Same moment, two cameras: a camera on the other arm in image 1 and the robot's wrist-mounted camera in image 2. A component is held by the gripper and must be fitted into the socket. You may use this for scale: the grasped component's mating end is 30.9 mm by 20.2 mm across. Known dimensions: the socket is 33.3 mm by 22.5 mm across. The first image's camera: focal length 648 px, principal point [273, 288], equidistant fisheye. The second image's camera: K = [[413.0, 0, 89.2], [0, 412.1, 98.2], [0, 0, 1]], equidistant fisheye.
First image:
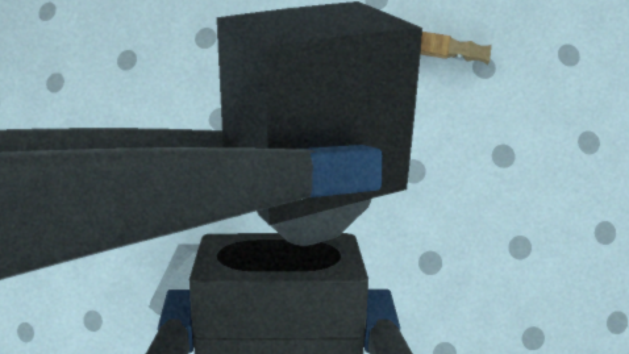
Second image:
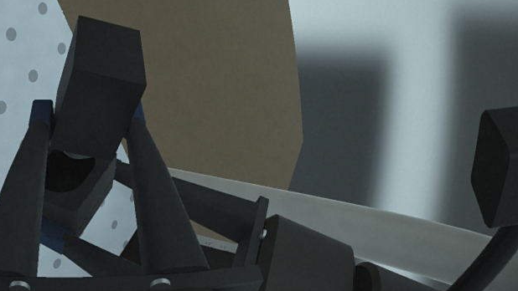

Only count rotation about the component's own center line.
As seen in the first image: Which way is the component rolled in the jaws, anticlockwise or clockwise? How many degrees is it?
Clockwise, 3 degrees

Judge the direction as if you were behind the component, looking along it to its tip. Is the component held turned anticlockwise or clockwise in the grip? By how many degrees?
Clockwise, 3 degrees

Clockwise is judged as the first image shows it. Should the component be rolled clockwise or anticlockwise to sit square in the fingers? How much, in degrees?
Anticlockwise, 3 degrees
